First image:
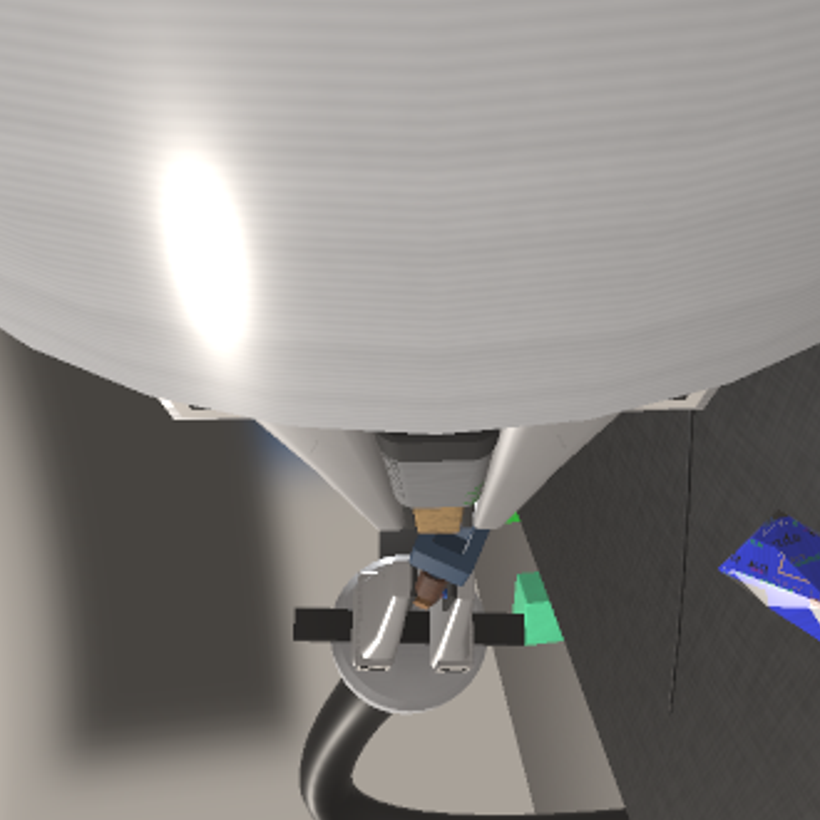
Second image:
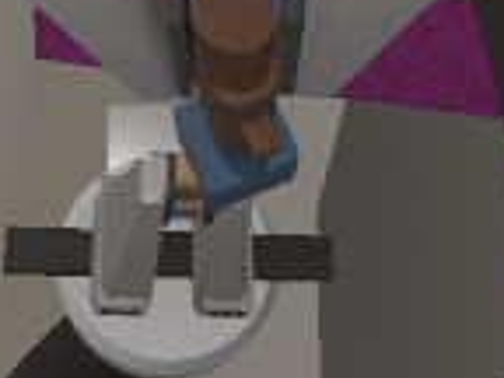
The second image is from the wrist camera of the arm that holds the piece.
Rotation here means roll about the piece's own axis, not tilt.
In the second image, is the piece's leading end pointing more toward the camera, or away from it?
away
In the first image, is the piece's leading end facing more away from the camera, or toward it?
toward
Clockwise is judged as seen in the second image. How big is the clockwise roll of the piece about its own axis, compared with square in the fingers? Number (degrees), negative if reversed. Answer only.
-23
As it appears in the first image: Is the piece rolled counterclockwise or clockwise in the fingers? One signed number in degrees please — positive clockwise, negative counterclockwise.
23
